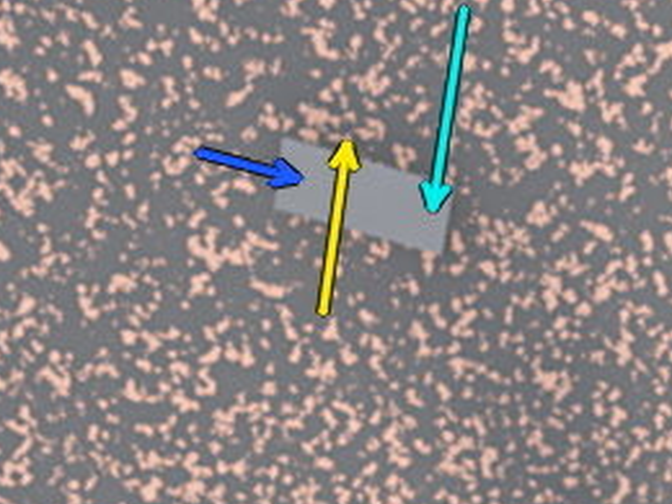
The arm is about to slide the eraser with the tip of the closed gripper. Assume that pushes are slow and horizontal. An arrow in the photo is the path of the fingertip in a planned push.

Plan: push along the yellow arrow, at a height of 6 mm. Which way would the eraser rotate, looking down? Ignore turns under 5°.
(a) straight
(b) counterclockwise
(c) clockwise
c
